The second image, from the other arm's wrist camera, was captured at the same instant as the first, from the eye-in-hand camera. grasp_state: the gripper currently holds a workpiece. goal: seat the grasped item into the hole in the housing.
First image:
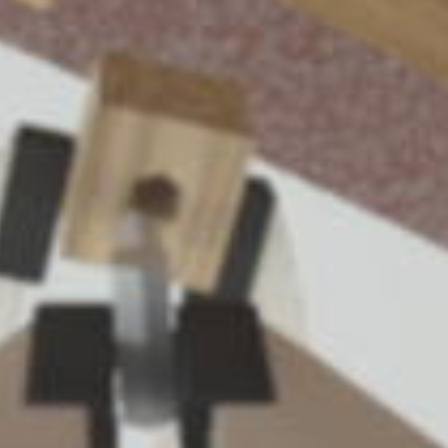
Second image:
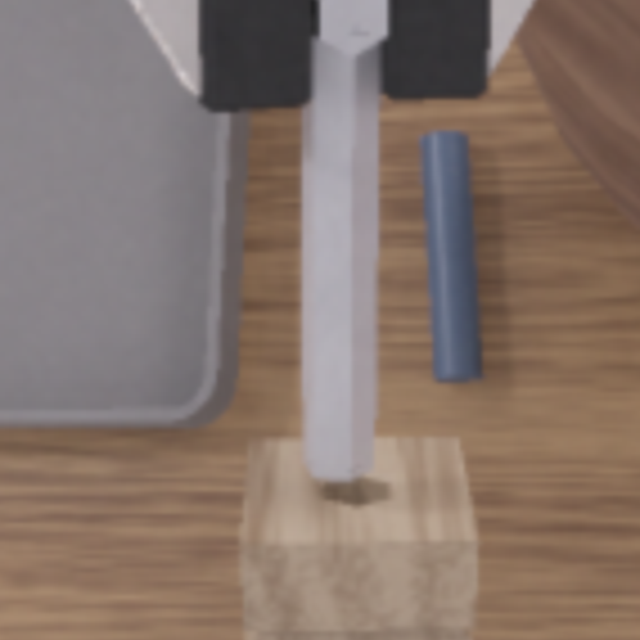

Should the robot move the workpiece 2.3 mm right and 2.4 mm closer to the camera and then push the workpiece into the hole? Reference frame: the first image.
No. Twist the workpiece 17.2 degrees clockwise, as seen from its tail end. Then make that move, and push it straight in.
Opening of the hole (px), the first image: [156, 199]
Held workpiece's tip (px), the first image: [137, 231]
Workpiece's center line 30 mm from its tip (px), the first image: [145, 360]
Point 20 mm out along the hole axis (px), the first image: [162, 275]
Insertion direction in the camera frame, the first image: [-0.03, -0.47, 0.88]
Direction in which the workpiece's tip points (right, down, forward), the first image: [-0.04, -0.47, 0.88]
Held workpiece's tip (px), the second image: [338, 469]
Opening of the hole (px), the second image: [356, 486]
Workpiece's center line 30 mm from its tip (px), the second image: [340, 80]
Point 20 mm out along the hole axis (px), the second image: [356, 244]
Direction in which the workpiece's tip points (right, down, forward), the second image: [-0.02, 0.83, 0.56]
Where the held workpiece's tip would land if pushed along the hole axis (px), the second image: [339, 503]
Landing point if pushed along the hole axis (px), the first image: [137, 221]

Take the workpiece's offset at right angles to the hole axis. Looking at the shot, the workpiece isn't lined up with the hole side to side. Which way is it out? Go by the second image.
Left

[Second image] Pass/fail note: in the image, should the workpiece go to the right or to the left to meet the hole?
To the right
